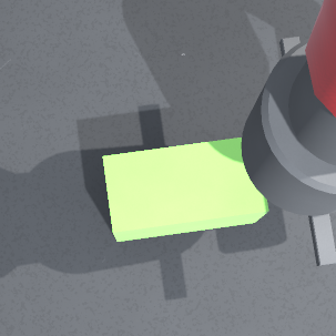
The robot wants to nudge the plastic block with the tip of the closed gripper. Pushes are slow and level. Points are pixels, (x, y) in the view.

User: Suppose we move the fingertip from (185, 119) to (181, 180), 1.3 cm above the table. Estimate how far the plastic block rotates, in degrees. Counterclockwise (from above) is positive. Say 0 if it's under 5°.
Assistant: 0
